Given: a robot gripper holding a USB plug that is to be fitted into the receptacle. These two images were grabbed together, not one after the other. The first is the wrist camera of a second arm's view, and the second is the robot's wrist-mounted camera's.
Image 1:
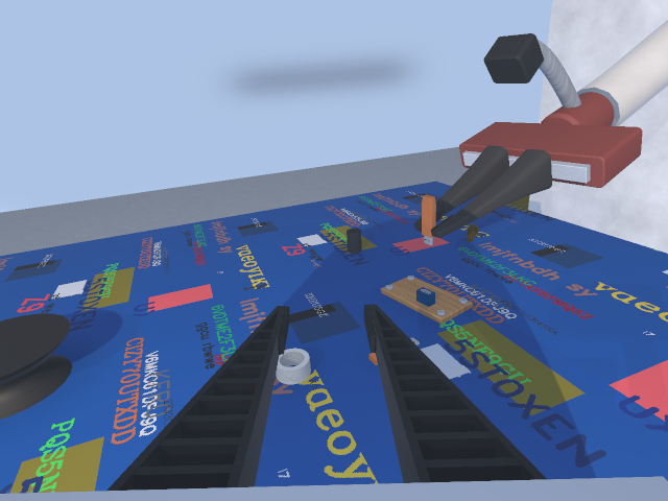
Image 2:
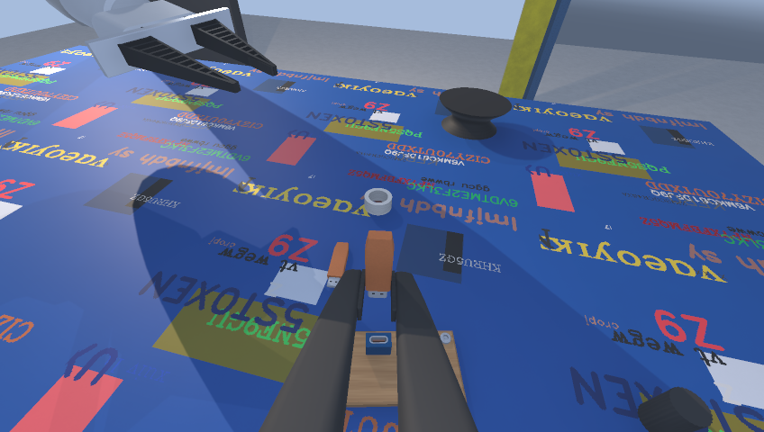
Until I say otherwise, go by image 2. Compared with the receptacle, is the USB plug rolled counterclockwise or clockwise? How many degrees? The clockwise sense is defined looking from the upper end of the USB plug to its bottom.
3° clockwise
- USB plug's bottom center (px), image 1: (428, 243)
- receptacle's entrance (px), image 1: (425, 291)
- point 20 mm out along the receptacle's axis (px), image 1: (426, 269)
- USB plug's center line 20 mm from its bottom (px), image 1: (428, 219)
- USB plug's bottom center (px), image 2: (377, 295)
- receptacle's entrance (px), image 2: (378, 339)
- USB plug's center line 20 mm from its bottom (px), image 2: (378, 267)
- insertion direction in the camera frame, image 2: [-0.04, 0.73, 0.69]
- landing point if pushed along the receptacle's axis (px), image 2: (375, 339)
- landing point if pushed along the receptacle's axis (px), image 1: (427, 292)
